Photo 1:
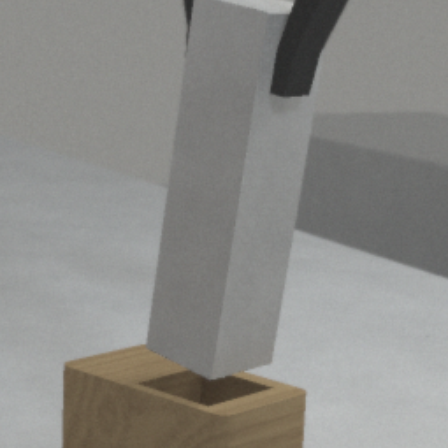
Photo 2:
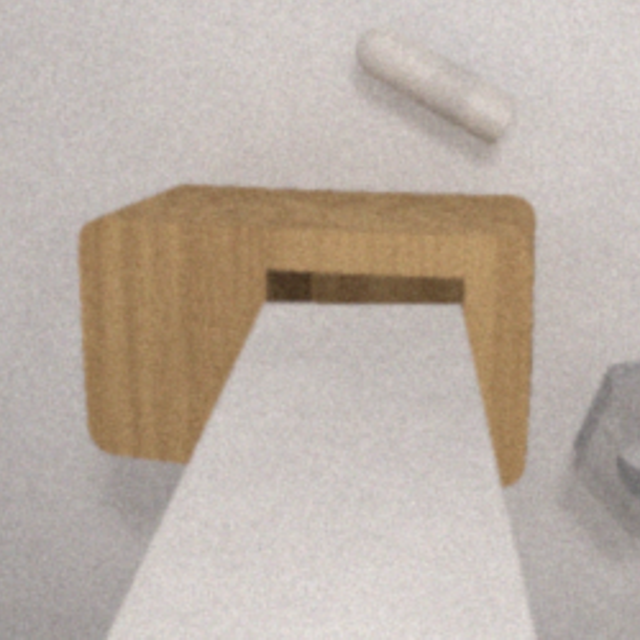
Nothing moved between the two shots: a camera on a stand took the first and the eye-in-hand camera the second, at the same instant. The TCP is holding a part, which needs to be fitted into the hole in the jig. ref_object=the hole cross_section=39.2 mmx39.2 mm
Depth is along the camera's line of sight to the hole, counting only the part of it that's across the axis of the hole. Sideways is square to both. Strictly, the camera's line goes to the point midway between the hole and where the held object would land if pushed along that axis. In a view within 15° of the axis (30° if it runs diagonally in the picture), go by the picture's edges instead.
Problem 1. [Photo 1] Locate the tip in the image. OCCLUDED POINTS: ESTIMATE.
(208, 356)
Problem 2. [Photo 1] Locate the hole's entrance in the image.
(204, 385)
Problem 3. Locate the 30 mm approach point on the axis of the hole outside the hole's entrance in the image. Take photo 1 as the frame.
(208, 312)
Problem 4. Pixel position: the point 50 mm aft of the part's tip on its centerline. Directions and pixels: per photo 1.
(226, 237)
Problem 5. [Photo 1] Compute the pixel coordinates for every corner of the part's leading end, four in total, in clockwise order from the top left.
(147, 349), (206, 334), (269, 364), (210, 380)
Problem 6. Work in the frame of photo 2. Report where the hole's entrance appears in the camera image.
(363, 369)
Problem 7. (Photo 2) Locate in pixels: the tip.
(362, 394)
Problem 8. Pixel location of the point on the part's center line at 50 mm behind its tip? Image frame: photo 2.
(351, 513)
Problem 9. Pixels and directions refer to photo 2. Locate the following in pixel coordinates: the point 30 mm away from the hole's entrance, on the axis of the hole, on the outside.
(333, 422)
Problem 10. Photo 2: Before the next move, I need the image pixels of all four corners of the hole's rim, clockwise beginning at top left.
(265, 269), (464, 277), (461, 464), (269, 451)
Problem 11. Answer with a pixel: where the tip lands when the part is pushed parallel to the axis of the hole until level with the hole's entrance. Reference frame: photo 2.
(373, 373)
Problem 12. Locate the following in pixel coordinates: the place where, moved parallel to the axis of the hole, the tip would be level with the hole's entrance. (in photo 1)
(207, 387)
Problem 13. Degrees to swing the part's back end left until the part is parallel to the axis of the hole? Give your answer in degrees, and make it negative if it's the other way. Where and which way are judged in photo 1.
6
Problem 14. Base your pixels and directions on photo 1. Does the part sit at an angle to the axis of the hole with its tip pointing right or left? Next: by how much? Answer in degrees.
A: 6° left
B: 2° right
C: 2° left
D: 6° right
A
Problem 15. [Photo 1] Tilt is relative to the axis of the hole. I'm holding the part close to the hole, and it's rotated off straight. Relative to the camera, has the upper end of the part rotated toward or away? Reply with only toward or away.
toward
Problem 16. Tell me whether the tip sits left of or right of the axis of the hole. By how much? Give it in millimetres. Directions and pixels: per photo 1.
Right, 1.0 mm
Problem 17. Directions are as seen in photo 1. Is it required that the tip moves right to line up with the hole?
No
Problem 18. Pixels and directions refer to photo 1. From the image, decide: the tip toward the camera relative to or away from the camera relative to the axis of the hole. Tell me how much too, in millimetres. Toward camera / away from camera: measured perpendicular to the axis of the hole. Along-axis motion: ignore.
Toward, 2.0 mm
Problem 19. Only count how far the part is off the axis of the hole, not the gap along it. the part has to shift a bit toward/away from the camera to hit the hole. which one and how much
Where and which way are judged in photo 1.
away, 2.0 mm
